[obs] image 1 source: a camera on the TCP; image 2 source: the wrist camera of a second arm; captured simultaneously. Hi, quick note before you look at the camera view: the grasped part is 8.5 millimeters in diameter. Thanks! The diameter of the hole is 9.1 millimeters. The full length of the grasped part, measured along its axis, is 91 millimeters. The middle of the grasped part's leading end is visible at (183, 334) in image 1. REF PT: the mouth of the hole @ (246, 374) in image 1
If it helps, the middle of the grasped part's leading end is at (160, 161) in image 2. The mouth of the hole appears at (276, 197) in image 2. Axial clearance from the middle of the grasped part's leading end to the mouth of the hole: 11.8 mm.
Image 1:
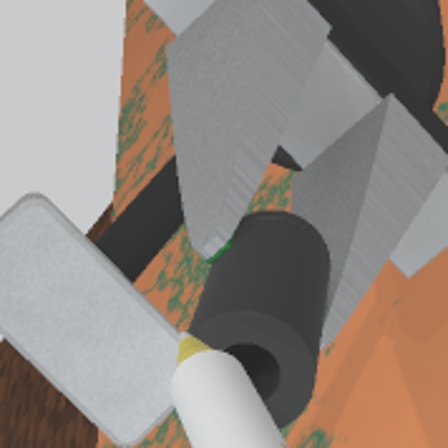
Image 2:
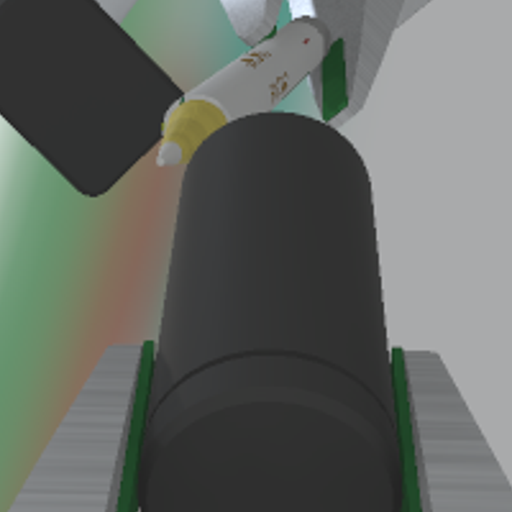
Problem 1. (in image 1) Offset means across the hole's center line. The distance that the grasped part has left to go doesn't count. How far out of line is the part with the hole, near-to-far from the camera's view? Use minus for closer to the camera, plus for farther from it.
-8.7 mm
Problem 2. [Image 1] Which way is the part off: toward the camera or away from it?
Toward the camera, 8.7 mm.
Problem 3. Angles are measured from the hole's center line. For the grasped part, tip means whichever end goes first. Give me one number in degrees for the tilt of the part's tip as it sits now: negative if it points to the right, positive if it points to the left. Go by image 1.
+17°
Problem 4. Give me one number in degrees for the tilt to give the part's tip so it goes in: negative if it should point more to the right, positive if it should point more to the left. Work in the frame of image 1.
-17°
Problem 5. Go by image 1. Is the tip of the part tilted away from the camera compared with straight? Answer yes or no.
yes
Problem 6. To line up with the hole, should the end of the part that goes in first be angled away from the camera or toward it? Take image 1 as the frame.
toward
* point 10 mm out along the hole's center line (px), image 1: (237, 409)
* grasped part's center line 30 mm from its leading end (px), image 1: (235, 440)
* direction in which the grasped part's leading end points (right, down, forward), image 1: [-0.32, -0.32, 0.89]
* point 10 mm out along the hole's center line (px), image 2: (277, 147)
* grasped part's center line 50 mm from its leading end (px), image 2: (258, 81)
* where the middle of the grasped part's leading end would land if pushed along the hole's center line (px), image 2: (149, 221)
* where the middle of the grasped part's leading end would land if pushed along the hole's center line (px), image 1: (197, 296)
